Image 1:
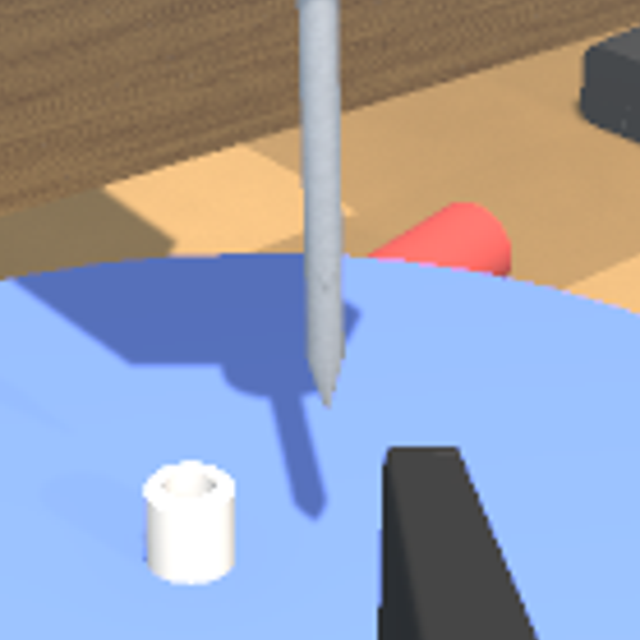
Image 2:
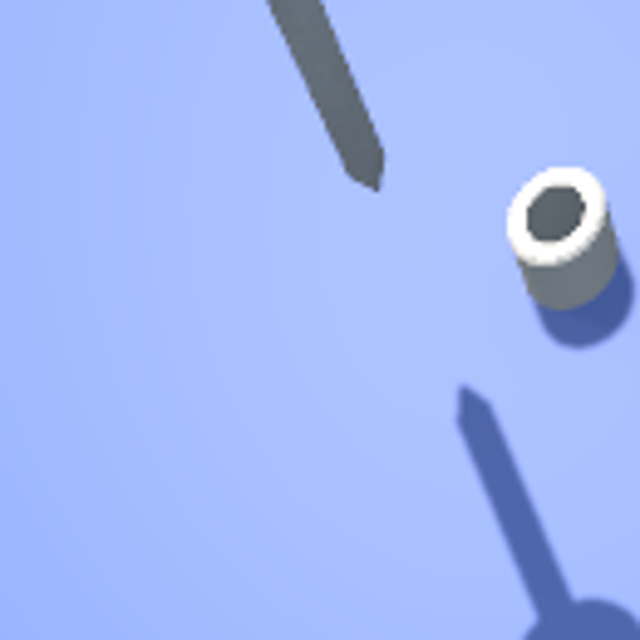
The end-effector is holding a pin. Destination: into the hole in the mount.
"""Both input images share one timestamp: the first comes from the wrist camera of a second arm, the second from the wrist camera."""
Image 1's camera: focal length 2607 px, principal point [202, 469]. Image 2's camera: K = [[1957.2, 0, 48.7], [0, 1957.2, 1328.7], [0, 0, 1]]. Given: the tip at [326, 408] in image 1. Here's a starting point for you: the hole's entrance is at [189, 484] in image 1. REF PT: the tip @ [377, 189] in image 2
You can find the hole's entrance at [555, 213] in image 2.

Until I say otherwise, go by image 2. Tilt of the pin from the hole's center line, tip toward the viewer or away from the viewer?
away
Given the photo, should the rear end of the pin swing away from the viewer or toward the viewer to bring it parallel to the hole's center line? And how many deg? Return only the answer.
away, 6°
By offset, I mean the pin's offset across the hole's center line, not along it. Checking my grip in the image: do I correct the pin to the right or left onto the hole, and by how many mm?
Right, 11.4 mm
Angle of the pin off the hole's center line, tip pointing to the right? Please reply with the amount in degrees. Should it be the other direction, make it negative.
-1
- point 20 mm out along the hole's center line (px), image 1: [184, 278]
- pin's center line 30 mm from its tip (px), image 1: [319, 59]
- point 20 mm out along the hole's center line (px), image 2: [507, 65]
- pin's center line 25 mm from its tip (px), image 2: [301, 16]
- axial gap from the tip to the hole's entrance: 9.3 mm
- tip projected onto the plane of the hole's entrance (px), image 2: [405, 249]
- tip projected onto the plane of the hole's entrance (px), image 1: [326, 502]
